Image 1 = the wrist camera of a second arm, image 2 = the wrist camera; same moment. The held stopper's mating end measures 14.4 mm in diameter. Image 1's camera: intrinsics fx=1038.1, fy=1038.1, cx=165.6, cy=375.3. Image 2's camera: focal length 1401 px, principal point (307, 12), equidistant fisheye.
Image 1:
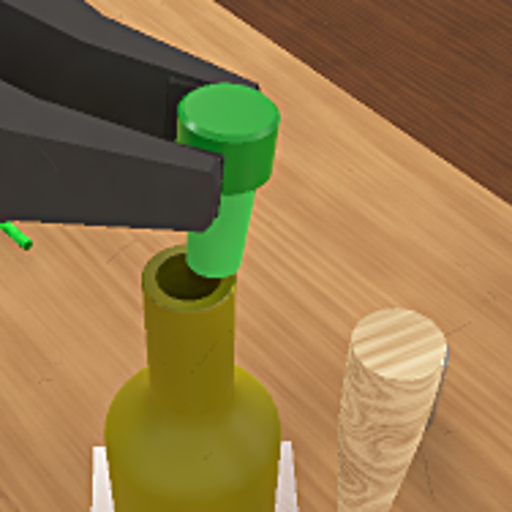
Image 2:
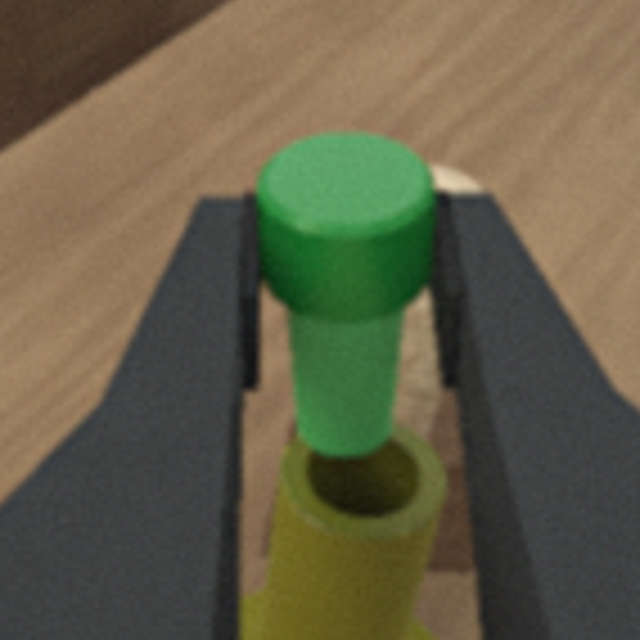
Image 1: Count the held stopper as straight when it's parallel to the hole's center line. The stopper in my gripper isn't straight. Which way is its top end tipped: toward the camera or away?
Away from the camera.

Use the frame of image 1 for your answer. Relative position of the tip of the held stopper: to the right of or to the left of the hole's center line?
Right

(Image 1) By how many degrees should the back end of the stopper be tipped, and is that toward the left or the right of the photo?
5°, toward the left.

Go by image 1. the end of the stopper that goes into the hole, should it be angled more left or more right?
right

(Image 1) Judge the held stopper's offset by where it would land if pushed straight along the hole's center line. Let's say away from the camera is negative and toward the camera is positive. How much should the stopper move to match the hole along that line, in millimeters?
+1.0 mm

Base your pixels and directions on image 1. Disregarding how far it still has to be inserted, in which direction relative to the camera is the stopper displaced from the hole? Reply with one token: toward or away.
away
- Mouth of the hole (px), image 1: (188, 276)
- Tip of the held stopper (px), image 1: (213, 259)
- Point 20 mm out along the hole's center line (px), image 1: (187, 210)
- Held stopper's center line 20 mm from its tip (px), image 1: (221, 186)
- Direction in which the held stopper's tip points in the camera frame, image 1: [-0.05, 0.68, 0.73]
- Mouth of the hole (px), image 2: (363, 473)
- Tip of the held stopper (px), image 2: (344, 421)
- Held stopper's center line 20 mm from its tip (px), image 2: (345, 304)
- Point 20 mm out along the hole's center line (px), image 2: (383, 365)
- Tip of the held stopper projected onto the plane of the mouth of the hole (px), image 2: (341, 443)
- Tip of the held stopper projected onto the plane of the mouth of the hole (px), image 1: (213, 272)
